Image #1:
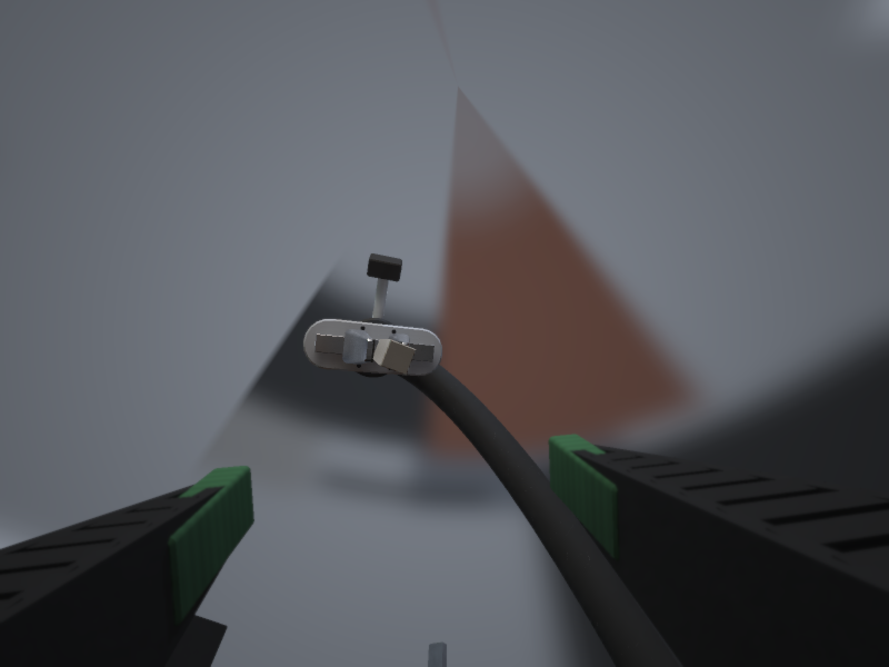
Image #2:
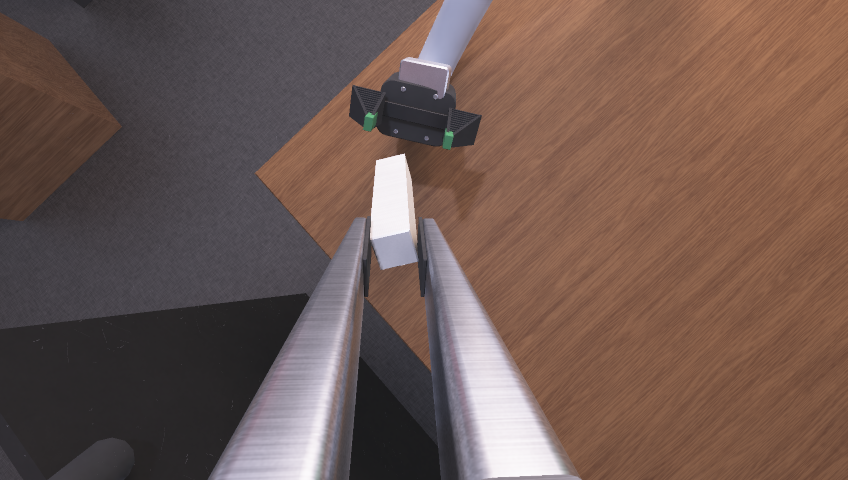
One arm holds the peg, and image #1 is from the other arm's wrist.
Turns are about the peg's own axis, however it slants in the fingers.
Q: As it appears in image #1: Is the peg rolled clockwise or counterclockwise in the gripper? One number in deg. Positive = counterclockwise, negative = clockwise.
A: -15.8
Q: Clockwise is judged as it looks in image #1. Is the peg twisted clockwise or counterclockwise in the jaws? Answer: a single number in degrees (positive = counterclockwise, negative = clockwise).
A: -15.8
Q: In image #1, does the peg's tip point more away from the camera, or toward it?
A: toward
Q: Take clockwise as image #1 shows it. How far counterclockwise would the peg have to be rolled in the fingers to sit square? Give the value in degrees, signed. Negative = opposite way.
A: 15.8
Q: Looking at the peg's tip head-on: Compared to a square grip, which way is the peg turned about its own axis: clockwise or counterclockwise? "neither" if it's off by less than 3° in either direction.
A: clockwise
